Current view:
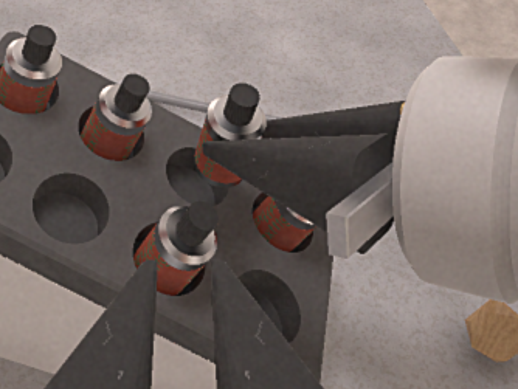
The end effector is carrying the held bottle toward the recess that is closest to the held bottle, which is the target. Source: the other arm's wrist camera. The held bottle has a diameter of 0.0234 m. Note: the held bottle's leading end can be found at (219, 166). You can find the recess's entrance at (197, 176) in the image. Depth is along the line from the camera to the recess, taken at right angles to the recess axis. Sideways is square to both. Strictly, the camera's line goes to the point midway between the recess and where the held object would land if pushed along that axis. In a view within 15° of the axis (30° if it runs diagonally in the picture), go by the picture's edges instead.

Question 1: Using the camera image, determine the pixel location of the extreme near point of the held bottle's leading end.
(209, 182)

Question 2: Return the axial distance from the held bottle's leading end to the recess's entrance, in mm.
13.0 mm

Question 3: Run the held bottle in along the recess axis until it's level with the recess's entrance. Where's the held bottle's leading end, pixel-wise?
(207, 182)

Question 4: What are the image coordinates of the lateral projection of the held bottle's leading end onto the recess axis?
(209, 159)

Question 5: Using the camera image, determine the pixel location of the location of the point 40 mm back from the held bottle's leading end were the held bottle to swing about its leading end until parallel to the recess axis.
(262, 110)

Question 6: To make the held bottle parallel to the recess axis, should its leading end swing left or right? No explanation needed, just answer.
left

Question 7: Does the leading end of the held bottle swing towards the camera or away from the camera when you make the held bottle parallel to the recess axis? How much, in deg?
towards, 9°
